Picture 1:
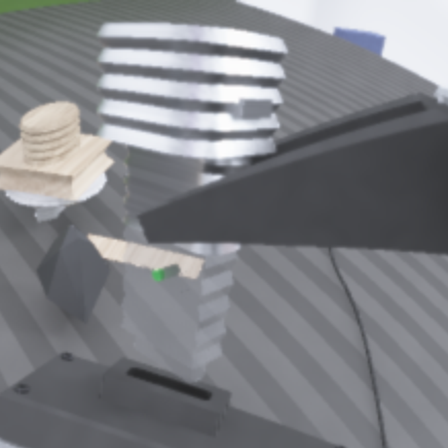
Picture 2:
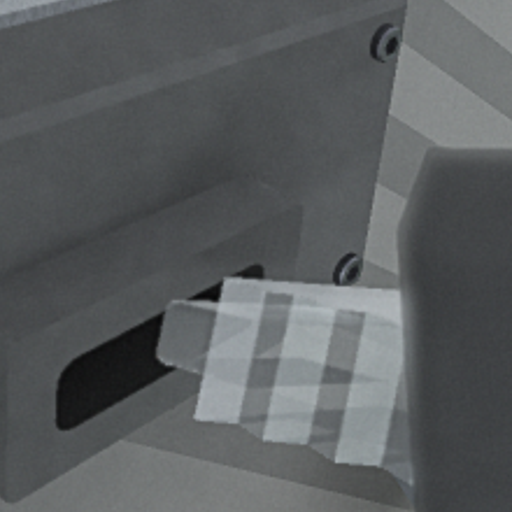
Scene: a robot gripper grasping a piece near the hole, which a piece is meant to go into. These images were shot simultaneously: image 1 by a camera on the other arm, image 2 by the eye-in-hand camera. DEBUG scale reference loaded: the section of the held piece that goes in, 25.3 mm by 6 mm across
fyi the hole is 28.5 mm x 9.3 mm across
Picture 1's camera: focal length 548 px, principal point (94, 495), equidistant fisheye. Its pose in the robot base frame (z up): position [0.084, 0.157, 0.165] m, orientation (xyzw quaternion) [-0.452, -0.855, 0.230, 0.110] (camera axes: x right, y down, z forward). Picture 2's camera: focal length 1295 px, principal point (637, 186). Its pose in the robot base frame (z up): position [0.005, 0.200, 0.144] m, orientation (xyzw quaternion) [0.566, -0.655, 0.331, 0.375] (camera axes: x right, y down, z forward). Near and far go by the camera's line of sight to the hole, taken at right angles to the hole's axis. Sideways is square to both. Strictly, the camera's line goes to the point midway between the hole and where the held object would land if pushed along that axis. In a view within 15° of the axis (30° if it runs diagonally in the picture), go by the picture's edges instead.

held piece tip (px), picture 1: (167, 362)
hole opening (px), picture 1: (169, 383)
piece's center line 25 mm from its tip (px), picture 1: (174, 289)
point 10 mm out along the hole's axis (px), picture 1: (176, 354)
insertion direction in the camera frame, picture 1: [-0.16, 0.80, 0.57]
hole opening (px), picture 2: (167, 342)
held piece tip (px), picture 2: (242, 331)
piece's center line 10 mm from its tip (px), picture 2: (322, 352)
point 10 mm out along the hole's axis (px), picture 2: (237, 386)
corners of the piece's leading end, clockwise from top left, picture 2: (168, 299), (316, 306), (305, 357), (155, 359)
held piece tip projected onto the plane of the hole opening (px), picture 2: (179, 292)
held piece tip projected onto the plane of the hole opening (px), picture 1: (161, 388)

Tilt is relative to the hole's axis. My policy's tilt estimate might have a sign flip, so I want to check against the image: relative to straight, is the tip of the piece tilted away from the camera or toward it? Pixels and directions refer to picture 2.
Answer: The tip is tilted away from the camera.

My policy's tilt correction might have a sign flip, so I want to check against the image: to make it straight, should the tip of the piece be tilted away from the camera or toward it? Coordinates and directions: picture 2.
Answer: The tip should be tilted toward the camera.

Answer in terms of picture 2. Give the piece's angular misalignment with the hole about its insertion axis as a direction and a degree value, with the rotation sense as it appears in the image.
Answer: clockwise 27.2 deg

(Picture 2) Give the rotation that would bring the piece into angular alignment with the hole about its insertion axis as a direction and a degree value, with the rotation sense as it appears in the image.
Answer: anticlockwise 27.2 deg

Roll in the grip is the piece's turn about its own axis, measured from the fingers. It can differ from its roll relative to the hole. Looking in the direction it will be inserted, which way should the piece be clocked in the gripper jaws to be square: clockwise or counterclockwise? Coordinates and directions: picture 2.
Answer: Counterclockwise

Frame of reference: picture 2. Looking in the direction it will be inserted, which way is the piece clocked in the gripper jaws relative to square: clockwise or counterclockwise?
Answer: Clockwise

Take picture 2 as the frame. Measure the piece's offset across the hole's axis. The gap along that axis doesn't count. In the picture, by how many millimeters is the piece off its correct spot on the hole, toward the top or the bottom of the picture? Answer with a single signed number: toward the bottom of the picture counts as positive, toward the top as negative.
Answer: -5.0 mm

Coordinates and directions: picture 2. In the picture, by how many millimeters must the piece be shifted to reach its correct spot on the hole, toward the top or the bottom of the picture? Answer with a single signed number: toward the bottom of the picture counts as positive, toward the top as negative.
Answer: +5.0 mm

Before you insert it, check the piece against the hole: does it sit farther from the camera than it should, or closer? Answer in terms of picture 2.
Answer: Closer

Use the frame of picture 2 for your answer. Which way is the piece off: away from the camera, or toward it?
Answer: toward

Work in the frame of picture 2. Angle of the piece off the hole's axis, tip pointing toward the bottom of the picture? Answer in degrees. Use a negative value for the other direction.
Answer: 13.1

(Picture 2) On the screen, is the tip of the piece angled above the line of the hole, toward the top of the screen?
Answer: No

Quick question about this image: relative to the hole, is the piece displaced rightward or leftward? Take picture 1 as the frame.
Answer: It's displaced leftward.

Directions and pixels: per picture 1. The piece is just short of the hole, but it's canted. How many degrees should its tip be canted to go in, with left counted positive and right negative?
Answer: +6.5°

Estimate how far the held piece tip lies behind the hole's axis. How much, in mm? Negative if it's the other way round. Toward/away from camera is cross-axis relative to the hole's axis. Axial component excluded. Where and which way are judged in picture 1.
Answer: -5.9

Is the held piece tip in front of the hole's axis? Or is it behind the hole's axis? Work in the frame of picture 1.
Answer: in front
